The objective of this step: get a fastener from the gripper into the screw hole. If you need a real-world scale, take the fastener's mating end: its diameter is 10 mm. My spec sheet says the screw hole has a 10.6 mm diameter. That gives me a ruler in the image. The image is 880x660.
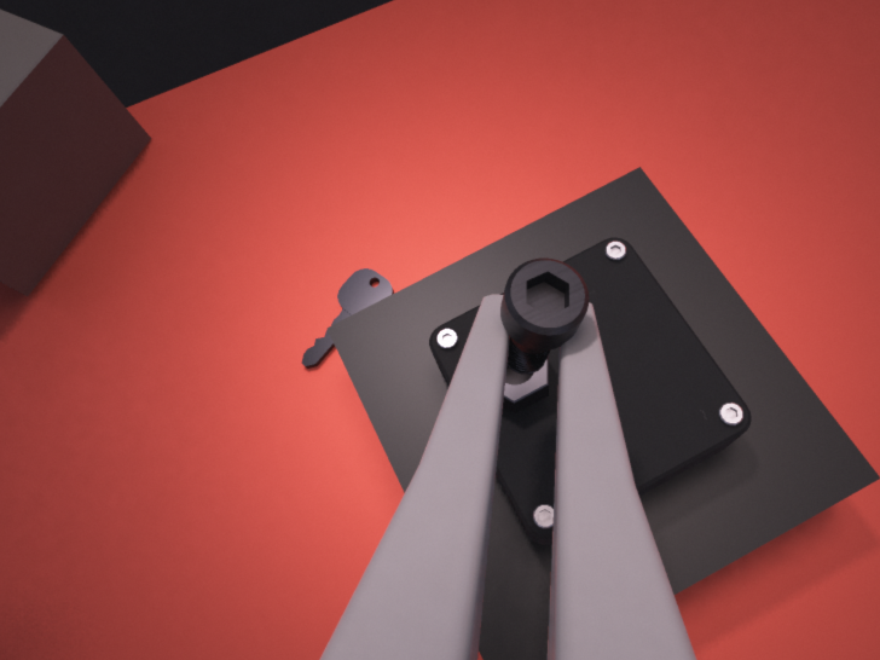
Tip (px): (524, 354)
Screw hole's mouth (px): (514, 365)
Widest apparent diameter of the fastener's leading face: 43 px
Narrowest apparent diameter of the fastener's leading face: 39 px
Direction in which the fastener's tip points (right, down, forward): [-0.04, 0.37, 0.93]
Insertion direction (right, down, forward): [0.12, 0.36, 0.92]
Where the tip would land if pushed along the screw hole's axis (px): (526, 382)
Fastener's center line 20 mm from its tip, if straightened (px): (521, 320)
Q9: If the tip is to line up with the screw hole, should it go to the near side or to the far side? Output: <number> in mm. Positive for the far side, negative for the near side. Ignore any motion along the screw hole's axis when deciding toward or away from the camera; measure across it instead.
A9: 4.8
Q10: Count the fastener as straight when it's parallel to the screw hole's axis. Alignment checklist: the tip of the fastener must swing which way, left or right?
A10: right
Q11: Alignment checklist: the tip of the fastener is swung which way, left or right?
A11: left
